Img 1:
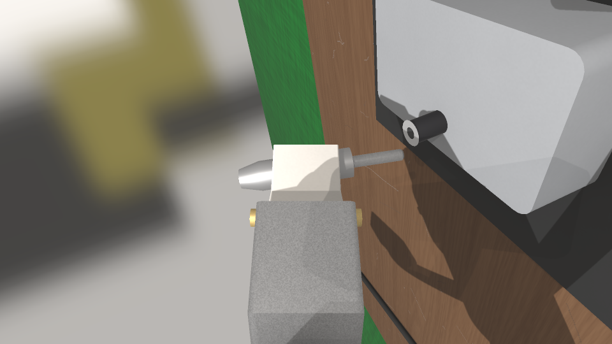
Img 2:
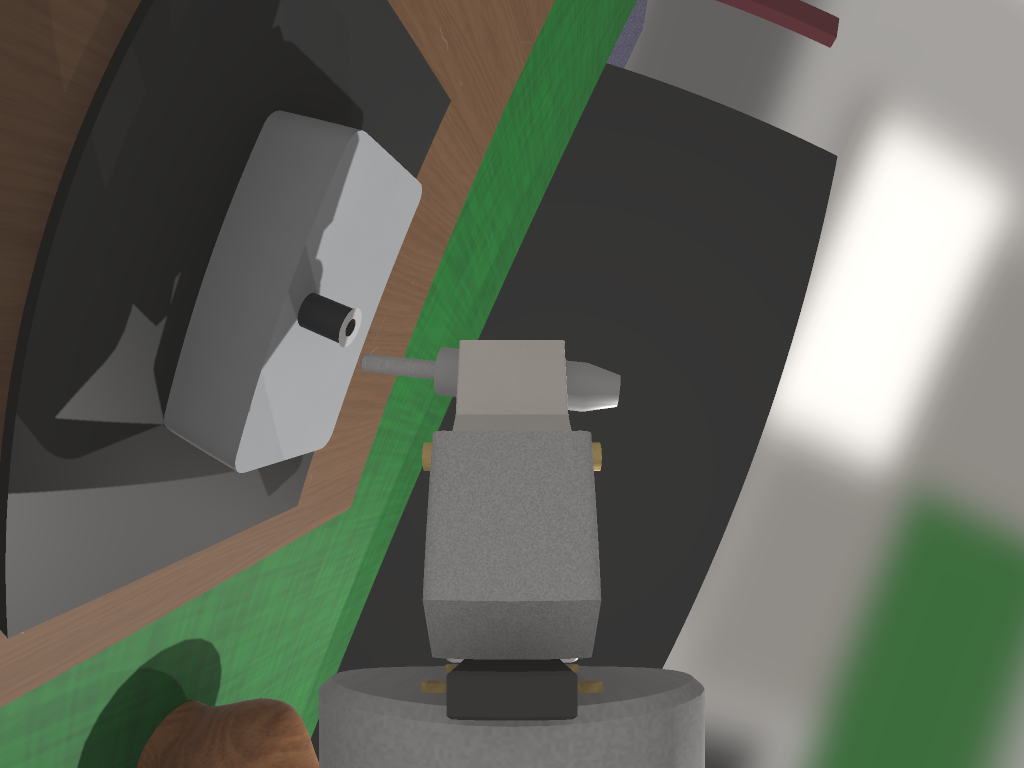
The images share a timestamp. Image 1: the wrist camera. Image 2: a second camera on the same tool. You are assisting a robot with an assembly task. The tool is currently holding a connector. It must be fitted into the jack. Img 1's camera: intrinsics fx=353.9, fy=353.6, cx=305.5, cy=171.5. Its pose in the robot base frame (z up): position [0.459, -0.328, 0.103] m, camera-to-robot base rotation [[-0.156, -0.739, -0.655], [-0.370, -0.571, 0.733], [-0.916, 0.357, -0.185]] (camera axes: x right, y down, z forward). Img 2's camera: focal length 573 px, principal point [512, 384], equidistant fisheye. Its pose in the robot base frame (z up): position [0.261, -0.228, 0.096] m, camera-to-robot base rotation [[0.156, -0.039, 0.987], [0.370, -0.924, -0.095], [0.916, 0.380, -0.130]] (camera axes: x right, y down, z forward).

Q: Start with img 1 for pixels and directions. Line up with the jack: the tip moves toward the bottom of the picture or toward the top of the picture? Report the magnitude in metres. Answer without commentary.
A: 0.0059 m up
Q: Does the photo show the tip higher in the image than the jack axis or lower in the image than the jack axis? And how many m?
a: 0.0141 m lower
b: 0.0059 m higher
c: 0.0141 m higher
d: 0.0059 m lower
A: d
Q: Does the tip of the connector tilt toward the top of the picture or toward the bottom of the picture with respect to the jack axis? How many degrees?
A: 13° down
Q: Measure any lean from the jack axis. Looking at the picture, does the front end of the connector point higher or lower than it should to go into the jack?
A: lower
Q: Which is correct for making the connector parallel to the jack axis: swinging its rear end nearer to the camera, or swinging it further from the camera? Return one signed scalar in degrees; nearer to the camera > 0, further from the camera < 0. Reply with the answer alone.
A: 10
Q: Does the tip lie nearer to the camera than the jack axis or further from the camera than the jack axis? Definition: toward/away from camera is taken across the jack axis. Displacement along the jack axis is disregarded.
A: Nearer
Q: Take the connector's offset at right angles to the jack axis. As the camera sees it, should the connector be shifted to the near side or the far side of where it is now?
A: the far side
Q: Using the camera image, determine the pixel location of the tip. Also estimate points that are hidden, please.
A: [402, 154]
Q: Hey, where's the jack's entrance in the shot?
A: [410, 133]
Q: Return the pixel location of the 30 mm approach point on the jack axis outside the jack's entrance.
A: [334, 162]
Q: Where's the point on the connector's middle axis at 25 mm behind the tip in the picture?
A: [330, 165]
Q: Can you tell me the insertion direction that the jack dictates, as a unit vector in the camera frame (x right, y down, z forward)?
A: [0.92, -0.36, 0.18]
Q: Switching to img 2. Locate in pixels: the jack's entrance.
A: [350, 327]
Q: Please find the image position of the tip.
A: [362, 362]
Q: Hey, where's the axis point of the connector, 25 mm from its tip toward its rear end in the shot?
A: [471, 374]
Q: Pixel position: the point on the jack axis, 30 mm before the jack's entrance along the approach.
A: [467, 377]
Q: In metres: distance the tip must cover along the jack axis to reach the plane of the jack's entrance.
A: 0.0069 m
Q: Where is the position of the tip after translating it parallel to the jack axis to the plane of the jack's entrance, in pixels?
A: [336, 350]
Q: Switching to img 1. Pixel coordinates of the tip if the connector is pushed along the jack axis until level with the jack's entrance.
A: [420, 147]
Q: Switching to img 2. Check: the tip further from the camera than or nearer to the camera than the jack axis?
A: Nearer
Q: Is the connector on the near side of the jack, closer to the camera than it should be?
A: Yes
